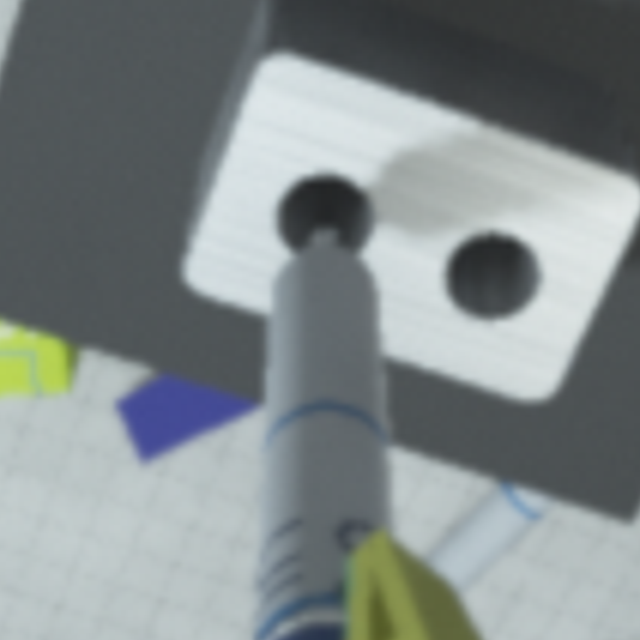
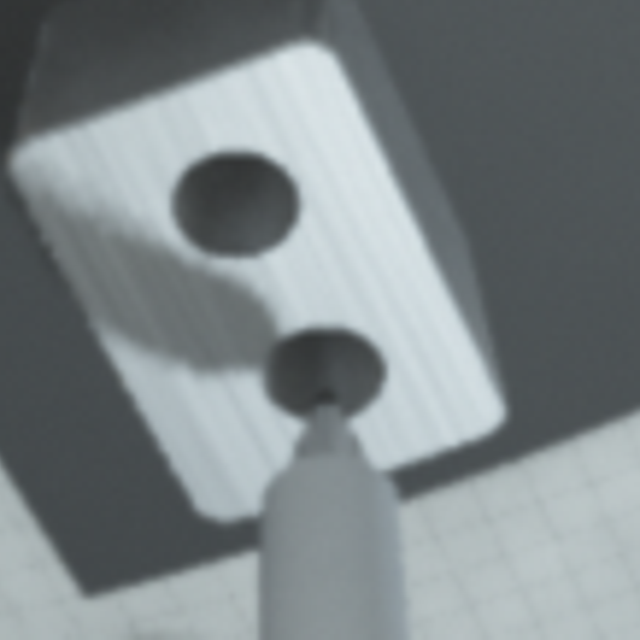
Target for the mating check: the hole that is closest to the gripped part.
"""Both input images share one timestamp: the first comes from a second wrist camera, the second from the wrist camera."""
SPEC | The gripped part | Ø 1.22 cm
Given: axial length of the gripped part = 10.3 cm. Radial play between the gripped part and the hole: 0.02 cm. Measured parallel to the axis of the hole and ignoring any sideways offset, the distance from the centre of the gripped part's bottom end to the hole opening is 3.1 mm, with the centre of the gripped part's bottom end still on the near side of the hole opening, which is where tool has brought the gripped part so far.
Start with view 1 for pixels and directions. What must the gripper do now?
It's lined up and straight, so push it straight in.
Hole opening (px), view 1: [325, 219]
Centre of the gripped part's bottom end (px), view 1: [324, 229]
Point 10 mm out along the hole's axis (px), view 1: [323, 252]
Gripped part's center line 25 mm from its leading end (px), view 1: [325, 315]
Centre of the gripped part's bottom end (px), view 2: [326, 391]
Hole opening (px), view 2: [324, 375]
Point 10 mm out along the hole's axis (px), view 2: [328, 429]
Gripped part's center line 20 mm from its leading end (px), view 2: [329, 508]
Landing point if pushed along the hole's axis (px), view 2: [324, 375]
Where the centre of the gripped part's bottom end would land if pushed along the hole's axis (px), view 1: [324, 219]
